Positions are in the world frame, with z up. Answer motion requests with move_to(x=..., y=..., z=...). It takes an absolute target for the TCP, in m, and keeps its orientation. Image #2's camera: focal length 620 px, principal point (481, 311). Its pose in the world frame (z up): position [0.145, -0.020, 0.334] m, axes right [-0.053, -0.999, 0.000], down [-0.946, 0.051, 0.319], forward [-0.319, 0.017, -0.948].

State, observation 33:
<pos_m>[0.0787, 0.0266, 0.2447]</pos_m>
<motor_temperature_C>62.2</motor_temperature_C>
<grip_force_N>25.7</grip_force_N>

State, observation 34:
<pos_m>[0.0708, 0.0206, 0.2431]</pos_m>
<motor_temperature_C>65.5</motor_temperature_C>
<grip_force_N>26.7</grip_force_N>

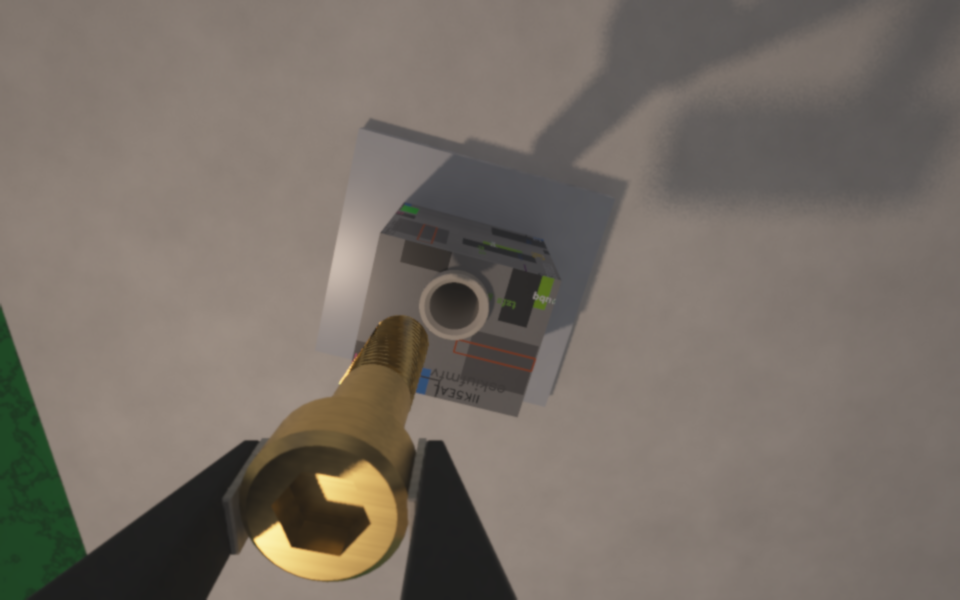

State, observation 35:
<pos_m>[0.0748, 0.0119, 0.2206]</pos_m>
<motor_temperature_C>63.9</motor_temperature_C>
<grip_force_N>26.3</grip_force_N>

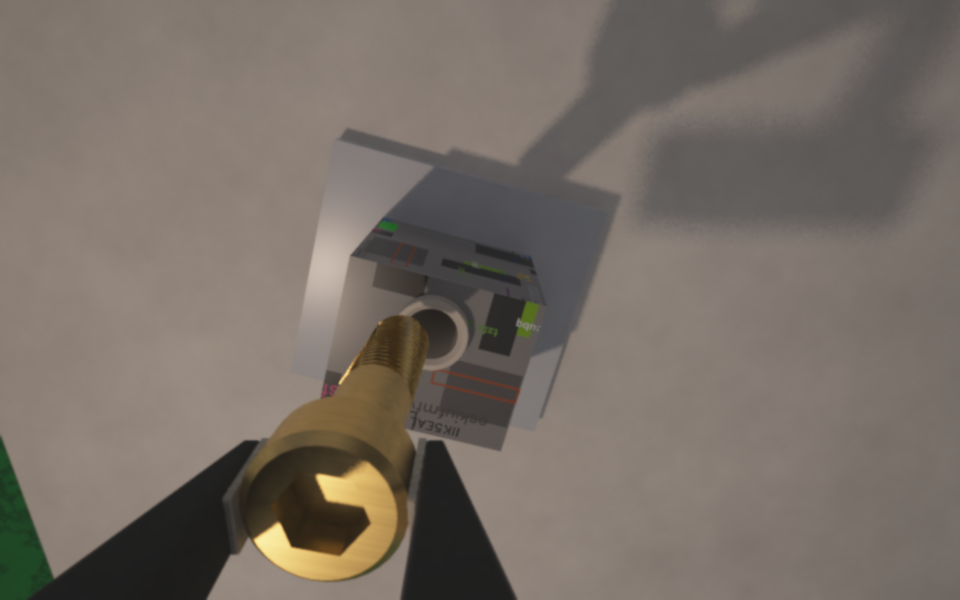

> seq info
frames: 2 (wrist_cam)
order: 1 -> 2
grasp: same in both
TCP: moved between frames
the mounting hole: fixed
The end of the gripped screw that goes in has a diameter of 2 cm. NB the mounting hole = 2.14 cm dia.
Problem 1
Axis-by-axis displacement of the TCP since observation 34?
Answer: [0.0040, -0.0087, -0.0225]
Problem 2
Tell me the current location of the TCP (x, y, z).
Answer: [0.0748, 0.0119, 0.2206]
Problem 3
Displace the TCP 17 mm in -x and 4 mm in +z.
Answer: move_to(x=0.0578, y=0.0119, z=0.2246)
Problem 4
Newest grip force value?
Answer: 26.3 N
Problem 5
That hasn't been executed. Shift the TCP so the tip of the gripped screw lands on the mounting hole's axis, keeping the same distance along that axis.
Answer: move_to(x=0.0651, y=0.0047, z=0.2206)
